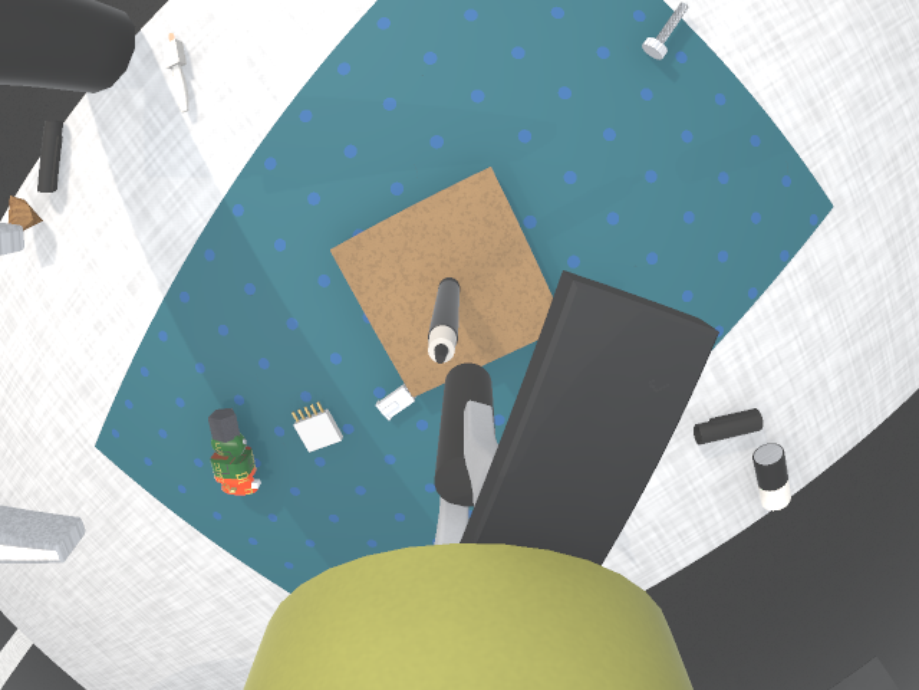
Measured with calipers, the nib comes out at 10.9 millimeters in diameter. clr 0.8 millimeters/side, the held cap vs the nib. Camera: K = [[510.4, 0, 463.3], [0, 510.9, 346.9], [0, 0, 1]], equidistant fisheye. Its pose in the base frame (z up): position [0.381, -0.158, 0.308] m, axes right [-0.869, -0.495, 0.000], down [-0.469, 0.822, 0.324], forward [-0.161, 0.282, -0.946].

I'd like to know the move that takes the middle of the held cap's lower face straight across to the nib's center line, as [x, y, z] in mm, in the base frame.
[9.4, 3.3, 0.0]
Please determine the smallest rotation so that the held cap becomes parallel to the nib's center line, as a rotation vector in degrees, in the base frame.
[4, 1, 0]
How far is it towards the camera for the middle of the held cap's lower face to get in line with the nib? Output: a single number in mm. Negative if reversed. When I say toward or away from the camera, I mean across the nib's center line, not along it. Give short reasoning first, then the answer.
Leading end at [468, 383], nib at [440, 359]
Gap along the axis ≈ 17.8 mm
Pushed straight on, it lands at [467, 364]
Its miss has a component of 3.3 px further from the camera
Scale that way ≈ 2.64 px/mm
Offset = 3.3 / 2.64 = 1.2 mm
Final answer: 1.2
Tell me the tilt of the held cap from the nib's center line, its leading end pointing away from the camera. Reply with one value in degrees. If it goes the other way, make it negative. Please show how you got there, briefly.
Leading end at [468, 383]
50 mm back along its center line: [466, 478]
If it were straight, that would be at [470, 467]
The difference has a component of 12.0 px further from the camera
At about 3.54 px/mm, that's 12.0 / 3.54 = 3.4 mm
Its tail end leans asin(3.4 / 50) = 4° that way, so its leading end points nearer to the camera
Final answer: -4
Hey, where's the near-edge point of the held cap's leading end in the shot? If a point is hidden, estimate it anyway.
[469, 362]
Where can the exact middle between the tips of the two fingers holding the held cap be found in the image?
[466, 440]
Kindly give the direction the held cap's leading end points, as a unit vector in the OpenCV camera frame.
[0.02, -0.39, 0.92]
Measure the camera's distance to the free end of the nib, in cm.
18.1 cm
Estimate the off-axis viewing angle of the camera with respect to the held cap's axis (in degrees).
27 degrees
